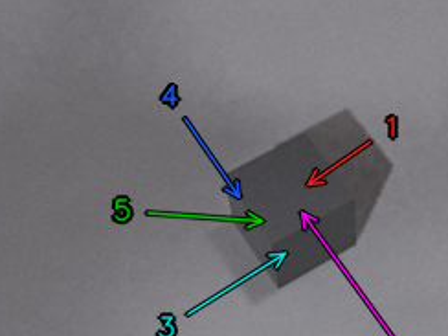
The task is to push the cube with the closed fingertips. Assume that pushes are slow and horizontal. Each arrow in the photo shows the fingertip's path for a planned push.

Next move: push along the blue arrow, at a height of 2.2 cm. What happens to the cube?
It slides, and turns counterclockwise by about 20° (seen from above).

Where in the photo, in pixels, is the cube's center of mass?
[291, 211]

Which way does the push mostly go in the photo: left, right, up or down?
down
